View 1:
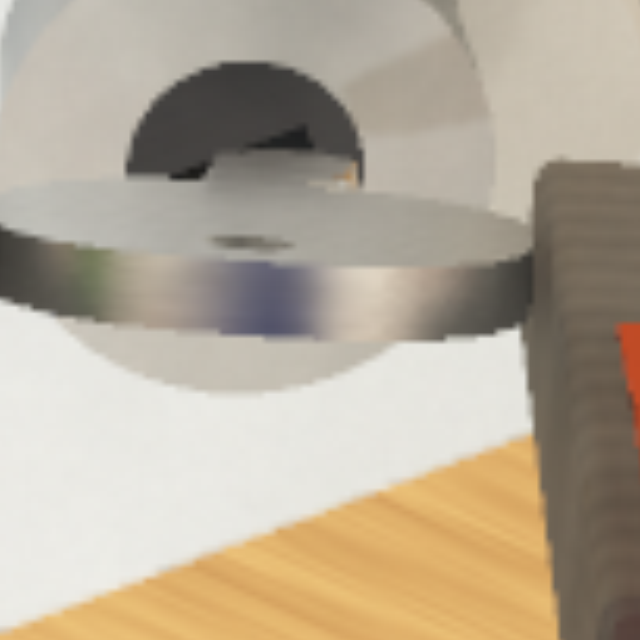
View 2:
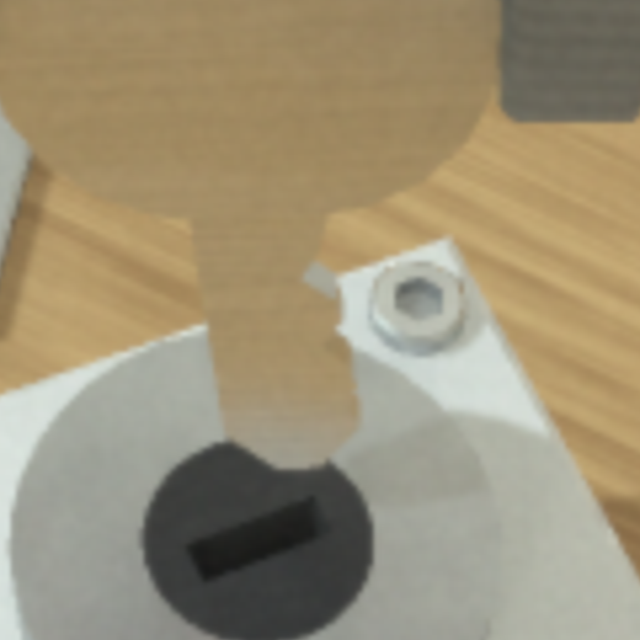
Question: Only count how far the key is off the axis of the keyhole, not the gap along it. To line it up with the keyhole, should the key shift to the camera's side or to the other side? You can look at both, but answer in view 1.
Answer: the other side
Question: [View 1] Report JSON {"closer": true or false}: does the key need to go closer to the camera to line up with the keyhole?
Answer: {"closer": false}
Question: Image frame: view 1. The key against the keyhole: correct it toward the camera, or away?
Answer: away
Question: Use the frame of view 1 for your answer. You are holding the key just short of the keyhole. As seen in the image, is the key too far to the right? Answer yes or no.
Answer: Yes
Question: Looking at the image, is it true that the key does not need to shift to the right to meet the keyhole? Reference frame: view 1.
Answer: Yes
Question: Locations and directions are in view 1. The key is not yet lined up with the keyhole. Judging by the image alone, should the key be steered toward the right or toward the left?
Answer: Toward the left
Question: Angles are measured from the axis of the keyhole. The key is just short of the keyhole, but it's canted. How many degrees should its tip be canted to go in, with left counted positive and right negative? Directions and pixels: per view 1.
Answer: +4°
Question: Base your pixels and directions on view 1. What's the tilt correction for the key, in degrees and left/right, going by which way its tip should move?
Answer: 4° left
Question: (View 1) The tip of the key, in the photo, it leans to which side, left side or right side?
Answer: right
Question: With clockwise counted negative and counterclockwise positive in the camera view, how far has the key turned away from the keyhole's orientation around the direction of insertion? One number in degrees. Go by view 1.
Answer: -25°
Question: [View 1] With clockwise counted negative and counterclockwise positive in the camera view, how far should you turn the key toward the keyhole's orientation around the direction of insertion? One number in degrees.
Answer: +25°
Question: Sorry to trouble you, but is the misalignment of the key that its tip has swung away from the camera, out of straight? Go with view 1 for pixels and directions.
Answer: Yes
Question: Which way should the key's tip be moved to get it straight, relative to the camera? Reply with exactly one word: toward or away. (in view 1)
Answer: toward
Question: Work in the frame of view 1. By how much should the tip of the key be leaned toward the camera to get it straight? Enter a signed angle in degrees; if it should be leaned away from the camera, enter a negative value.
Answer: 19°
